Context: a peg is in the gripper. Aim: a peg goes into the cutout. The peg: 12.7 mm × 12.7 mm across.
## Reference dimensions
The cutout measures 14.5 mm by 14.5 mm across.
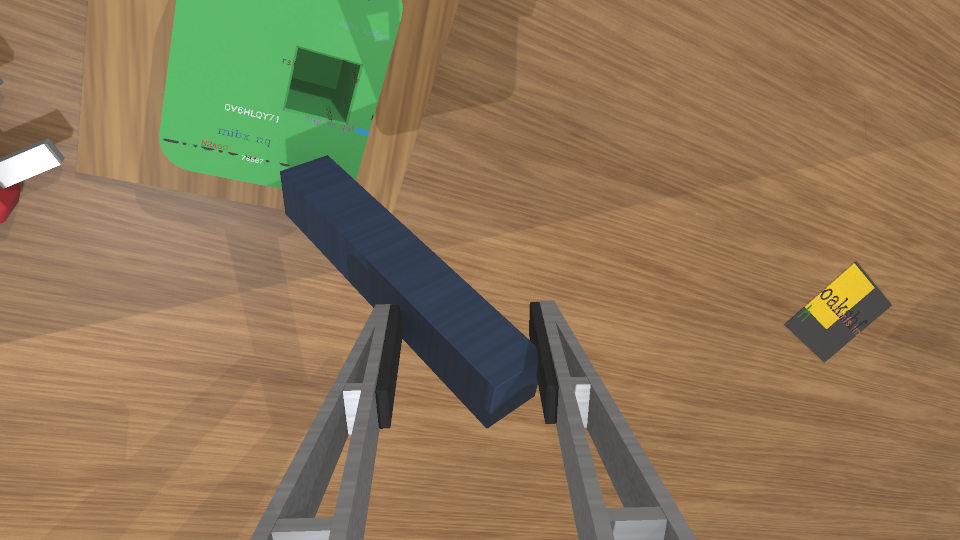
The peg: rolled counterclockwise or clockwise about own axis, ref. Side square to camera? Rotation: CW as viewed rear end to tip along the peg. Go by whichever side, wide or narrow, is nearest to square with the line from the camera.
Clockwise

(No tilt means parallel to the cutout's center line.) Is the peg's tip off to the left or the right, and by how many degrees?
The left, 25°

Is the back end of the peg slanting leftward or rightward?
It slants rightward.

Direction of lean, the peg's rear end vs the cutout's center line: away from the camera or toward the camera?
Away

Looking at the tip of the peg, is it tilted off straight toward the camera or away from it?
Toward

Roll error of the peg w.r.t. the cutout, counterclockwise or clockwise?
Counterclockwise

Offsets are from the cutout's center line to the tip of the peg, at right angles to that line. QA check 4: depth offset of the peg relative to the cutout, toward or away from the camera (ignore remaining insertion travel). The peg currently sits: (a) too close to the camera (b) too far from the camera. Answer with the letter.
b

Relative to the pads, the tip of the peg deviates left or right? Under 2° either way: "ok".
Left

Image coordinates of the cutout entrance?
(322, 87)

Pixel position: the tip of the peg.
(305, 184)

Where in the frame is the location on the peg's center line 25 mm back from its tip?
(362, 240)

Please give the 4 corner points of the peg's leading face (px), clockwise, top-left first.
(279, 170), (327, 154), (330, 196), (284, 213)

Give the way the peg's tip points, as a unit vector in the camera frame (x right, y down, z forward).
[-0.65, -0.57, 0.51]

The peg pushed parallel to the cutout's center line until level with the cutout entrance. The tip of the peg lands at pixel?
(304, 175)

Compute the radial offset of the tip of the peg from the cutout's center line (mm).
23.0

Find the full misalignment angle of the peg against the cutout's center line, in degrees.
28
